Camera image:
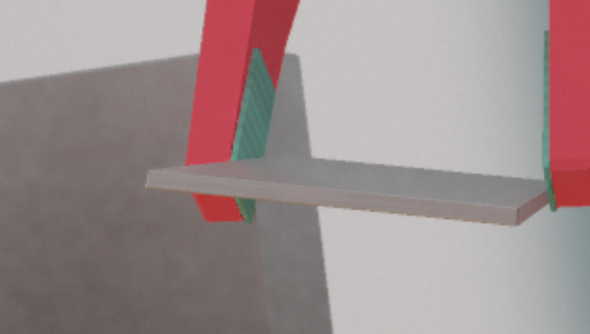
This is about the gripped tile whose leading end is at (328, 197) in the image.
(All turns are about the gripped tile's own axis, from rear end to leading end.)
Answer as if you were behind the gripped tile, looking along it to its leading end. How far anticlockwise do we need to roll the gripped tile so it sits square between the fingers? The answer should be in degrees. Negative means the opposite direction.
-8
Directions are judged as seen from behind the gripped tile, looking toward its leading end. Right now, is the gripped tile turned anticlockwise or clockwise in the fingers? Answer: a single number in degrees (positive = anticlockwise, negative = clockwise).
+8
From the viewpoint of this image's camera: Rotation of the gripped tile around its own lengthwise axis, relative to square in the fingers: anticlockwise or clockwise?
Clockwise
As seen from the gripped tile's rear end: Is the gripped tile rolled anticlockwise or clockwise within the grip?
Anticlockwise
